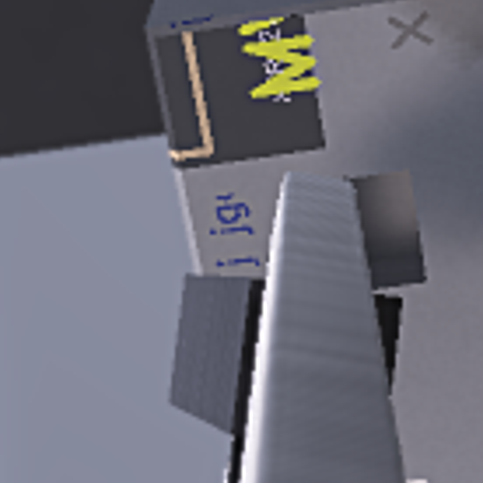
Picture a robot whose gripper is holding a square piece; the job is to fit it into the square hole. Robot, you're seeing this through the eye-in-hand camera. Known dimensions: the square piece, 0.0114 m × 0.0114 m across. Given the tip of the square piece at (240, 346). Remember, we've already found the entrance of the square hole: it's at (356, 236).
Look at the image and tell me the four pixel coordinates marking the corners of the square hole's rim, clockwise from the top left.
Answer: (283, 188), (409, 169), (427, 282), (304, 300)
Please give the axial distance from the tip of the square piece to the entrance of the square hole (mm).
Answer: 12.7
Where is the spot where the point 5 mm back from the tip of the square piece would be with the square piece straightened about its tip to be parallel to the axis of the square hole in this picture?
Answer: (238, 374)
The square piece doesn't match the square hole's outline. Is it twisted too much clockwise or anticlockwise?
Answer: clockwise
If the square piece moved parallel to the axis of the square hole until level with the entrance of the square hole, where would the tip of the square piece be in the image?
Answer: (245, 283)
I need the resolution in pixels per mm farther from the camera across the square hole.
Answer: 9.7
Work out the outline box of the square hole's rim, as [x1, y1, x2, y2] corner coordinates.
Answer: [283, 169, 427, 300]
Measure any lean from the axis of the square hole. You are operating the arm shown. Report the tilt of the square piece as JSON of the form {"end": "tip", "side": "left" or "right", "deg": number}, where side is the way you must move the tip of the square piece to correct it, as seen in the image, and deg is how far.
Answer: {"end": "tip", "side": "right", "deg": 14}
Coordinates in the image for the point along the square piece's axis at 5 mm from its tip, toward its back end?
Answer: (252, 349)
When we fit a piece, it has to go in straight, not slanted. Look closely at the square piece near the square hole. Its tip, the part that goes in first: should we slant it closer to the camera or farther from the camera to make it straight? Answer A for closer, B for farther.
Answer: A
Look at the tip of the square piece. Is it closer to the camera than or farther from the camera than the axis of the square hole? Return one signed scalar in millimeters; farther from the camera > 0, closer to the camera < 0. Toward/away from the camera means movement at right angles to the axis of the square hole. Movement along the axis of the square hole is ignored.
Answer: 5.0
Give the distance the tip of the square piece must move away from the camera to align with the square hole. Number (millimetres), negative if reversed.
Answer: -5.0
